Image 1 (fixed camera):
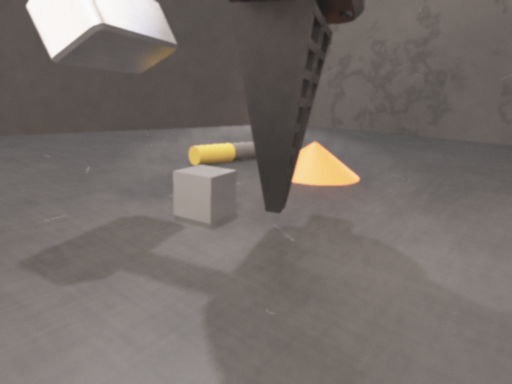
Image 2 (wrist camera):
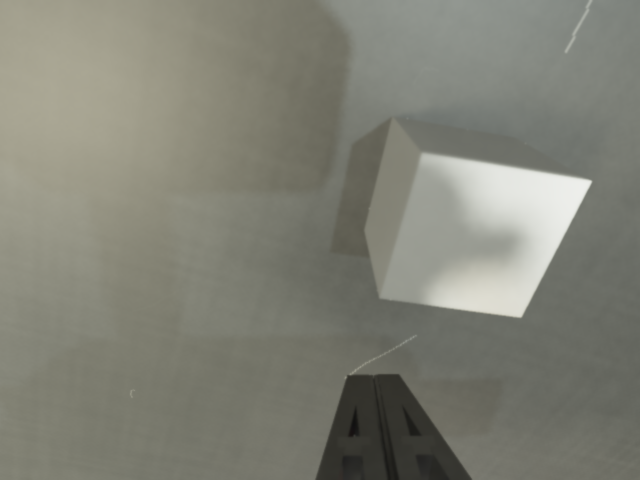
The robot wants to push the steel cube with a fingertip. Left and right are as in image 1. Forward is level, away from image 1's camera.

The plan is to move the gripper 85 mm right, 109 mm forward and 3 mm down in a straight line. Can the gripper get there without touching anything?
Yes.
